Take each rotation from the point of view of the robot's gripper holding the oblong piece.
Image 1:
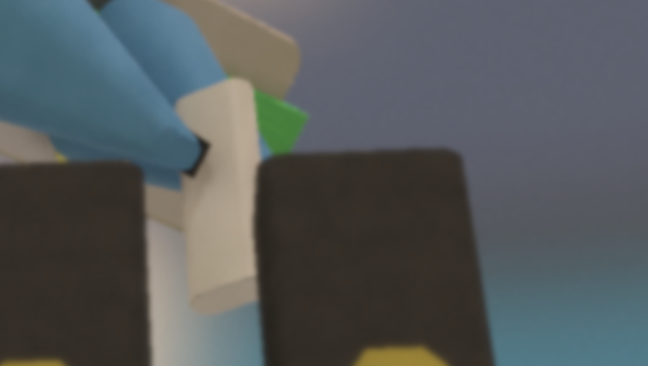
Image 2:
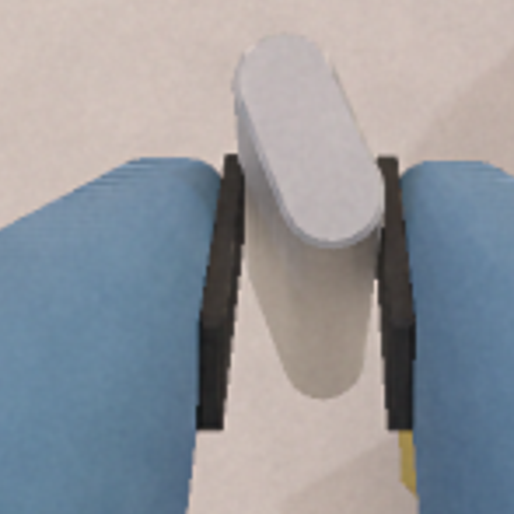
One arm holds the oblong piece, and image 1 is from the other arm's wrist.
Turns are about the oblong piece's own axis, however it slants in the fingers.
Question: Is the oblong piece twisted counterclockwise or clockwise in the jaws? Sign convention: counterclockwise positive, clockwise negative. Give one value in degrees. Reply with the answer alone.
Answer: 23.6
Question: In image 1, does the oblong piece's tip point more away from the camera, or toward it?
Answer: Toward
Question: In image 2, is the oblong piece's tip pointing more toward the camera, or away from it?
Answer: Away
